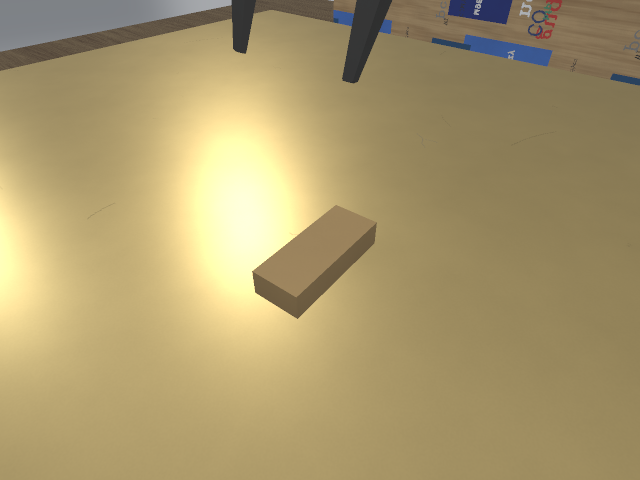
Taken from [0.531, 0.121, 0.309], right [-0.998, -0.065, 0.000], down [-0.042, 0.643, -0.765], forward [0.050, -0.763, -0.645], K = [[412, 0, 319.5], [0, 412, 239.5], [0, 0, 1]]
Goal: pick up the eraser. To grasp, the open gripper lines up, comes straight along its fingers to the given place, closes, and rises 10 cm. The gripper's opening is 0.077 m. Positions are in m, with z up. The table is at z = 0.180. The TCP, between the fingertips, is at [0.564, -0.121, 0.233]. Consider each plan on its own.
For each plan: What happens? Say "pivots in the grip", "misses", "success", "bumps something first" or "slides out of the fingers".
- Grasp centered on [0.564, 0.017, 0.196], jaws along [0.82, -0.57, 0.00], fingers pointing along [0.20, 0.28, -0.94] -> misses
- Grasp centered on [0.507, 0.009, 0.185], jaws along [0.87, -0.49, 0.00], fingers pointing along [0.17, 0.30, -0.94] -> bumps something first
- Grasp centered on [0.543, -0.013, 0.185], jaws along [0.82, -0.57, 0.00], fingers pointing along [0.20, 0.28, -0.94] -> success
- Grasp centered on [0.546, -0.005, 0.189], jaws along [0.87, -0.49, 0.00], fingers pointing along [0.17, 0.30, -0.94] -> success
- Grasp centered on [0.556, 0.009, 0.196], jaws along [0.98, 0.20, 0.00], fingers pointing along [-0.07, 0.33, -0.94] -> misses
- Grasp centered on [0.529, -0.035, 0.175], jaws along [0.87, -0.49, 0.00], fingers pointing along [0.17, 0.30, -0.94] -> bumps something first
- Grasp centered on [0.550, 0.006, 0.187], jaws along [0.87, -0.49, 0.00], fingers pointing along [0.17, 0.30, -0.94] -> success
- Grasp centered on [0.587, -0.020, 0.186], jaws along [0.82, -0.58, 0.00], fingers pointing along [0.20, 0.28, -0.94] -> bumps something first
